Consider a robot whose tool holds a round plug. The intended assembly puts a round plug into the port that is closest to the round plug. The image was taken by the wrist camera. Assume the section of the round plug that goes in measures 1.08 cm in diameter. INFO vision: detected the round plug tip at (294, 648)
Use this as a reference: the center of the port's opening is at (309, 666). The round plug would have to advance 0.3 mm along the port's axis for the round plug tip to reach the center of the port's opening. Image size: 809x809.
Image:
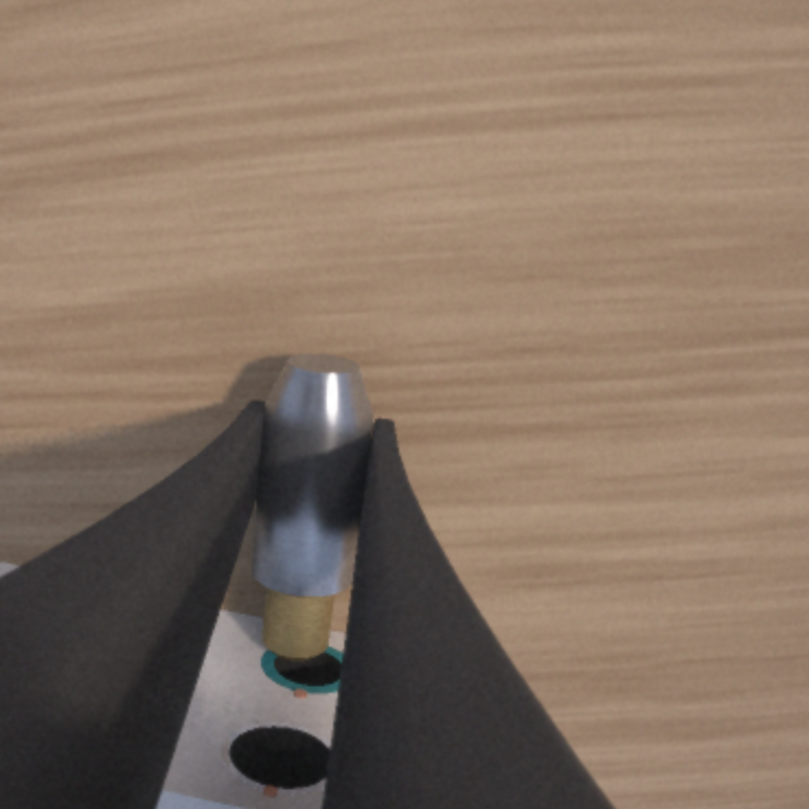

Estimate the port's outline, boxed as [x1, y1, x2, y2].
[273, 648, 344, 686]
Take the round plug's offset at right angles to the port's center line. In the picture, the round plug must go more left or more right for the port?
More right
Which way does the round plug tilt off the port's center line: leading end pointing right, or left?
Right
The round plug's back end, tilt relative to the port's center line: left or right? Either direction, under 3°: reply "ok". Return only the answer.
ok
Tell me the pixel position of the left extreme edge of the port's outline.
(273, 661)
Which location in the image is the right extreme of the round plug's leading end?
(317, 651)
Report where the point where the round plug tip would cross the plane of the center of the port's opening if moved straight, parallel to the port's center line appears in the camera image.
(294, 650)
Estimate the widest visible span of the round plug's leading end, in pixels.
47 px
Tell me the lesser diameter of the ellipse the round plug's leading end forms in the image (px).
24 px
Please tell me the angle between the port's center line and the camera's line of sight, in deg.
58°
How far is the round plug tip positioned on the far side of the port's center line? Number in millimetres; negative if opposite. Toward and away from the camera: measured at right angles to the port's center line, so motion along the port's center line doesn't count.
4.4
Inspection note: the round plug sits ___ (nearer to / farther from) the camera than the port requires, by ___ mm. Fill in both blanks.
Farther from, 4.4 mm
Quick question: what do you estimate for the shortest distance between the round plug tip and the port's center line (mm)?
5.2 mm
